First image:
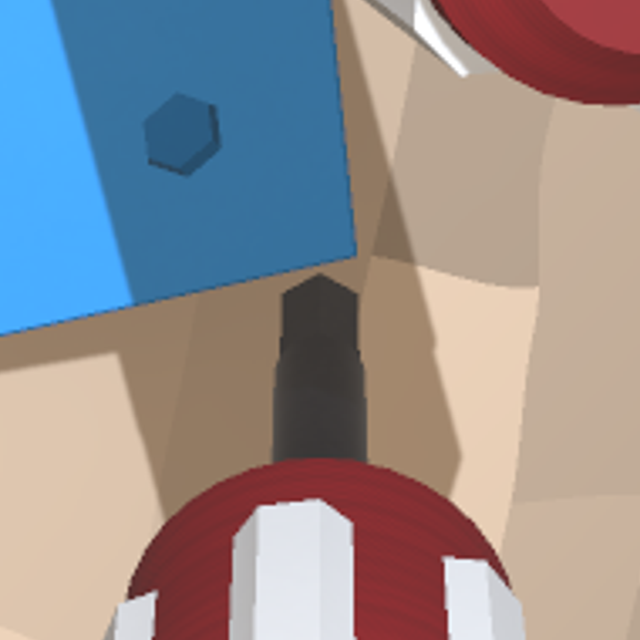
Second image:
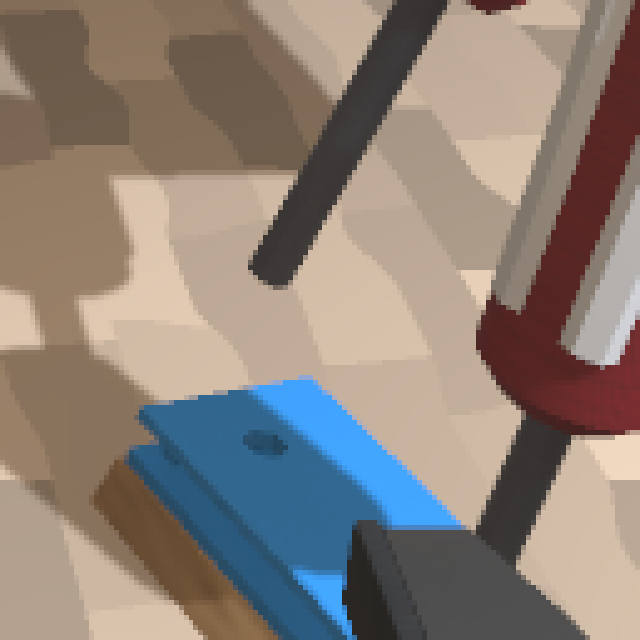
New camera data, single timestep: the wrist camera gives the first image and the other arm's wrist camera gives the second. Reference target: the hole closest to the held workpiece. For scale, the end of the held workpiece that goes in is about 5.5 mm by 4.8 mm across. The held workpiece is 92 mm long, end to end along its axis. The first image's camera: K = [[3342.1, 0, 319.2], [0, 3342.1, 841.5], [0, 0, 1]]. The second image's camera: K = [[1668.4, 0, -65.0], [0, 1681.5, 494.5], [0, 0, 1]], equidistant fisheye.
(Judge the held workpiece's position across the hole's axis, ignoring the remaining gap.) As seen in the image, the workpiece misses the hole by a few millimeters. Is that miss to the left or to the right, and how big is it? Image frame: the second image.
To the left, 6 mm
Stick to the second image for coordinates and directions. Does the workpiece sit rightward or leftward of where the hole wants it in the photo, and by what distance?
Leftward, 6 mm
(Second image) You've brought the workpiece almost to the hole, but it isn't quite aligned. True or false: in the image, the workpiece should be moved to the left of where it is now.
False
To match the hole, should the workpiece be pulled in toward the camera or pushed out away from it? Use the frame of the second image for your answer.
Pulled in
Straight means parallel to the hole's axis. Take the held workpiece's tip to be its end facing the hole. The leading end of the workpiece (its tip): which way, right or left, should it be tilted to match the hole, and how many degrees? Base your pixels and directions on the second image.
Right, 13°
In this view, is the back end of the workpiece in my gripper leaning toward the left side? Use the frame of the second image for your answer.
No
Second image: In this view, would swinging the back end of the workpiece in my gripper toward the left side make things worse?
No
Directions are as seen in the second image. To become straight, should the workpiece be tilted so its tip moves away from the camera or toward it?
It should be tilted so its tip moves away from the camera.
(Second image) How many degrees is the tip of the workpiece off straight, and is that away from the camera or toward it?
14°, toward the camera
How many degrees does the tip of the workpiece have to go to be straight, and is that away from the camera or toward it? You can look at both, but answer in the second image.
14°, away from the camera
